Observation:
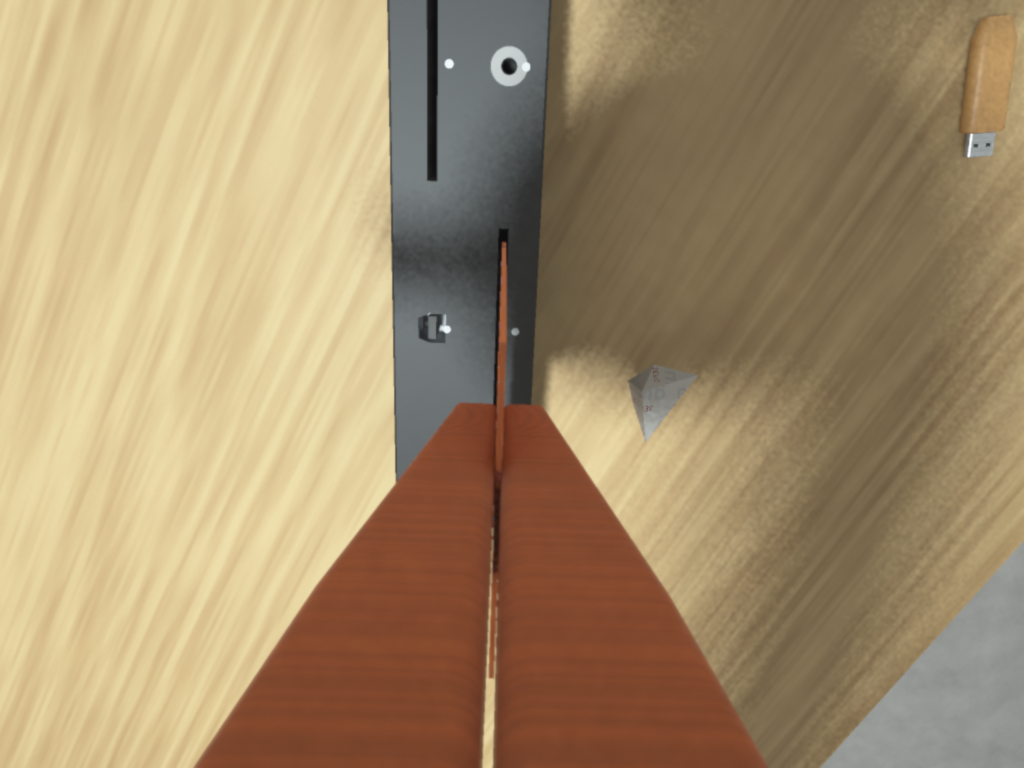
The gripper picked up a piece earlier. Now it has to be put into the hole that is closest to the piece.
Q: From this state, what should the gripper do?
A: It's lined up and straight, so push it straight in.
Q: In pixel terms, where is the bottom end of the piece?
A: [500, 349]
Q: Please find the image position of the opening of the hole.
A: [500, 330]
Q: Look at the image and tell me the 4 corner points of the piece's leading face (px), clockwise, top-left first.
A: [502, 247], [505, 248], [499, 442], [495, 442]
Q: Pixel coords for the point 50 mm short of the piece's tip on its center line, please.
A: [498, 426]
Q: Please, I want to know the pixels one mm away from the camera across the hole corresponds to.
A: 3.5
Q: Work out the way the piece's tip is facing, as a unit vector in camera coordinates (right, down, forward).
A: [-0.01, -0.33, 0.94]
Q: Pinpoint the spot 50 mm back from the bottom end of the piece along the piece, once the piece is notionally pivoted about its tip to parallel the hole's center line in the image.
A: [497, 427]
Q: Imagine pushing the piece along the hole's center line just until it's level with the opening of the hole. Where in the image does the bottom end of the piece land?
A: [501, 330]
